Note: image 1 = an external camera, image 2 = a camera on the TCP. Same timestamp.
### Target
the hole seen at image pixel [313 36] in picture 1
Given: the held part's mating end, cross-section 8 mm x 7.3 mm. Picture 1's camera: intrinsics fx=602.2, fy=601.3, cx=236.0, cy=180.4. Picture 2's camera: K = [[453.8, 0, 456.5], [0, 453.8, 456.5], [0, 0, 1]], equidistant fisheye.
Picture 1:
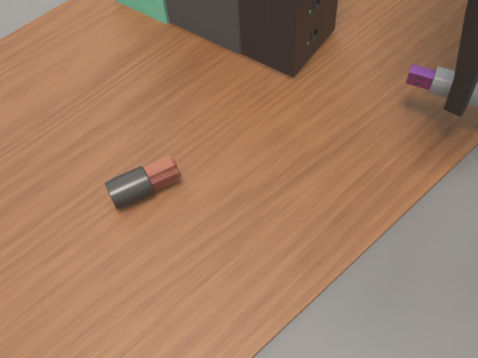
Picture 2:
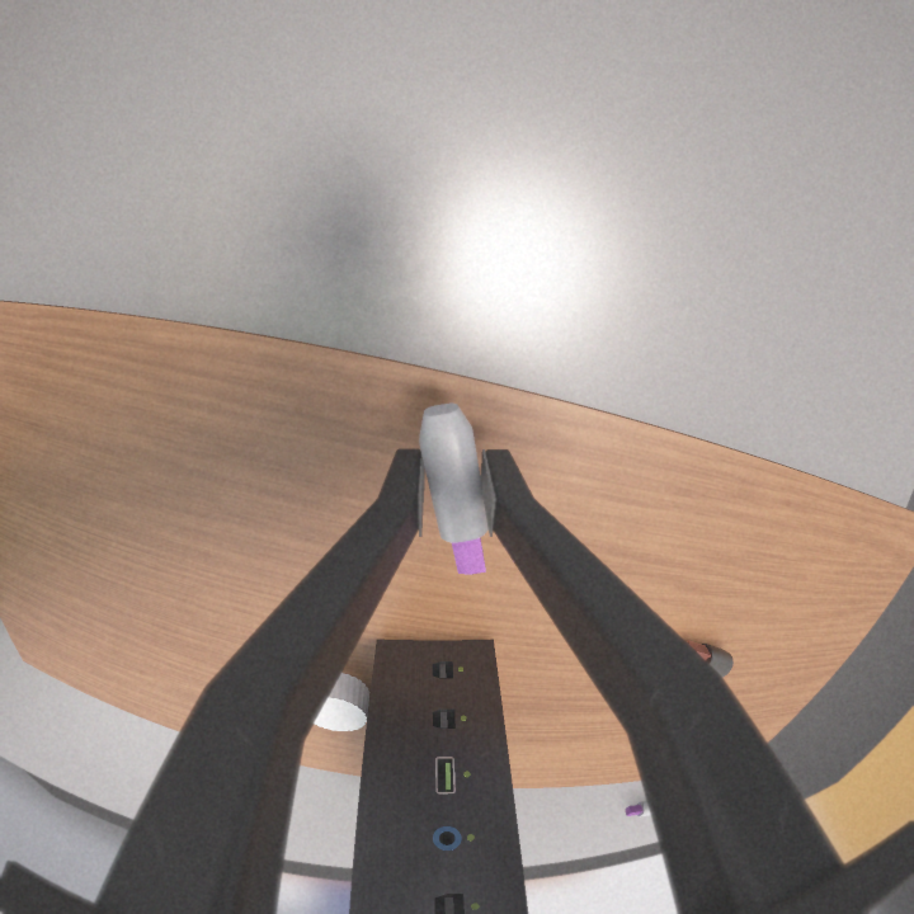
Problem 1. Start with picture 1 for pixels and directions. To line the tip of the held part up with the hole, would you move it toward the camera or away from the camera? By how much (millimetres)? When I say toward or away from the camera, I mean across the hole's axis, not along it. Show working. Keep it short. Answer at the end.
Picture 1: tip at (409, 72), hole at (313, 36)
Picture 2: tip at (471, 565), hole at (442, 669)
Let g be the gap along the axis, d the offset away from picture 1's camera, and s the offset downward in picture 1
s ≈ -1.6 mm
In picture 1 it looks 50.6 mm out along the axis: 0.94 g + 0.34 d = 50.6
In picture 2 it looks 7.4 mm across the axis (right is positive): -0.71 d + 0.7 s = 7.4
Solving: g = 58.2 mm, d = -12.0 mm
Answer: Away, 12.0 mm
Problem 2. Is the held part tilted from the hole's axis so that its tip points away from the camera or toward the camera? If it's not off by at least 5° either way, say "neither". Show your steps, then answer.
If it were straight, the held part would be seen about 79° from end-on
It's seen about 88° from end-on
Its back end leans 88 - 79 = 9° away from the camera, so its tip points toward the camera
Answer: Toward
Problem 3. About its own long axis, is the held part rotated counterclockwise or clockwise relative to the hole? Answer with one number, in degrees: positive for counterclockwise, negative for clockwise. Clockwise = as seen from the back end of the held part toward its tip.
0
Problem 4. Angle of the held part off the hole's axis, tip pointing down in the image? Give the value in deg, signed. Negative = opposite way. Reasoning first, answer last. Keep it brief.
Tip at (409, 72)
30 mm back along its center line: (470, 90)
If it were straight, that would be at (466, 97)
The difference has a component of 7.8 px up in the image
At about 2.16 px/mm, that's 7.8 / 2.16 = 3.6 mm
Its back end leans asin(3.6 / 30) = 7° that way, so its tip points down in the image
Answer: +7
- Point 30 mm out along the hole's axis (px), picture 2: (443, 613)
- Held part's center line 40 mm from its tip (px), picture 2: (444, 427)
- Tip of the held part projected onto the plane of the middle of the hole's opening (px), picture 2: (463, 690)
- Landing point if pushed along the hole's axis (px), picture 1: (308, 30)
